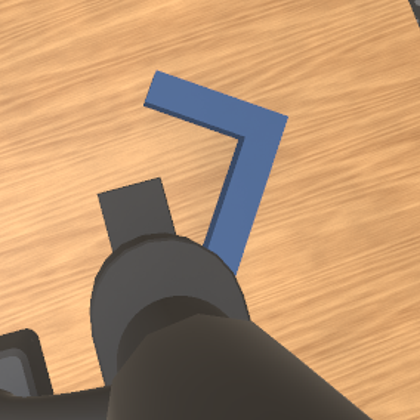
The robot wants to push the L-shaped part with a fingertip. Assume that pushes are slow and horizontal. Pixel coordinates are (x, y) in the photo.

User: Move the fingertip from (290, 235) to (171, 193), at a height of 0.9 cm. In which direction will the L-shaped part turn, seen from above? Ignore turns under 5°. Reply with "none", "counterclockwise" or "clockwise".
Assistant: clockwise
